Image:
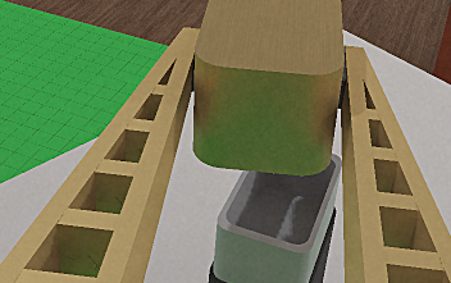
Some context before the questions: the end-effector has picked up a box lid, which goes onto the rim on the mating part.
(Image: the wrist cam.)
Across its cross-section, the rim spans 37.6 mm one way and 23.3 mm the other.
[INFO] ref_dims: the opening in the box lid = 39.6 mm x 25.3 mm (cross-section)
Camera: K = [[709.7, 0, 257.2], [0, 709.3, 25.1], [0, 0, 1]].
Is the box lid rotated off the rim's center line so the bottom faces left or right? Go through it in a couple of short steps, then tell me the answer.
Bottom at [266, 110]
20 mm back along its center line: [272, 37]
If it were straight, that would be at [274, 37]
The difference has a component of 2.9 px left
At about 4.52 px/mm, that's 2.9 / 4.52 = 0.6 mm
Its top leans asin(0.6 / 20) = 2° that way, so its bottom points right
=> right

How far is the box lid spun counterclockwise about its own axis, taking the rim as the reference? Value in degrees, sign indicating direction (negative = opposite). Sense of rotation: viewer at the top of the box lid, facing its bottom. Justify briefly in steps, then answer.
Across its bottom, its midline runs from [203, 105] to [329, 116]
Matched to the rim, that would run from [207, 96] to [328, 126]
So it's rolled about 14° counterclockwise
=> 14
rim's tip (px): [283, 188]
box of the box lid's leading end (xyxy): [188, 56, 331, 179]
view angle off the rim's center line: 48 degrees
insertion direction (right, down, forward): [-0.09, 0.87, 0.49]
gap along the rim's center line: 23.7 mm
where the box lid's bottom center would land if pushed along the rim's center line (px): [257, 186]
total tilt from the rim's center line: 2 degrees
